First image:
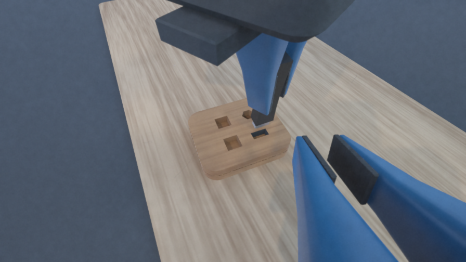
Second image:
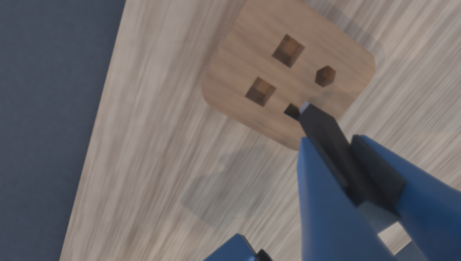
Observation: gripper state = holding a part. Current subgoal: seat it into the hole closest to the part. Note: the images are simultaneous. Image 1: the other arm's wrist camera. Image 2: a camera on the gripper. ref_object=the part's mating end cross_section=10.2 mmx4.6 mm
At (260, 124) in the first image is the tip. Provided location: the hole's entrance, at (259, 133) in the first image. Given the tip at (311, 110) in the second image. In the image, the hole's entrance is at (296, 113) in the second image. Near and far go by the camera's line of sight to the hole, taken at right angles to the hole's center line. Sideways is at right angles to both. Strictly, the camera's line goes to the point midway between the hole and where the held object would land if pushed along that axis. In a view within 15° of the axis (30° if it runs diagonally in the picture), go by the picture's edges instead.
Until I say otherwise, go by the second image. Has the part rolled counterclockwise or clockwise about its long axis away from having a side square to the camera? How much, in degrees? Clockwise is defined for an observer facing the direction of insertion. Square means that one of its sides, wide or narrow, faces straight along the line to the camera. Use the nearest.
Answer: 25° counterclockwise
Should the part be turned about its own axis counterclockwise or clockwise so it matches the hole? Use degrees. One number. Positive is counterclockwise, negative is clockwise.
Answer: -1
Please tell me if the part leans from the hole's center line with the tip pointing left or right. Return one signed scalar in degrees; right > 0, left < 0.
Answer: +7
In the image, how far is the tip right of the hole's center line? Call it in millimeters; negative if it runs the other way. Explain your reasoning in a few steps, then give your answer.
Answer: Tip at (311, 110), hole at (296, 113)
Gap along the axis ≈ 3.3 mm
Pushed straight in, it lands at (308, 107)
Its miss has a component of 13.3 px right
Scale that way ≈ 2.37 px/mm
Offset = 13.3 / 2.37 = 5.6 mm
Answer: +5.6
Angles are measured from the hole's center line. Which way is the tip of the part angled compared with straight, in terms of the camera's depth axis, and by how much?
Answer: Toward the camera, 2°
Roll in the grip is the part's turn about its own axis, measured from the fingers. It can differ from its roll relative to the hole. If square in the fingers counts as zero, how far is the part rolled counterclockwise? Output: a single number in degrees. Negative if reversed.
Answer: -30
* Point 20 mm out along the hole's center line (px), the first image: (262, 113)
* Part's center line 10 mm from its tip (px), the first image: (262, 115)
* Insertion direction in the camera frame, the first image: [0.02, 0.63, 0.78]
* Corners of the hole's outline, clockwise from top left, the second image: (290, 102), (310, 114), (302, 123), (283, 112)
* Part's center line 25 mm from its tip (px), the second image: (331, 146)
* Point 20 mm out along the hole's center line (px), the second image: (313, 135)
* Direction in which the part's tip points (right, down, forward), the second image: [0.00, -0.56, 0.83]
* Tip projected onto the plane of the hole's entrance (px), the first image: (260, 127)
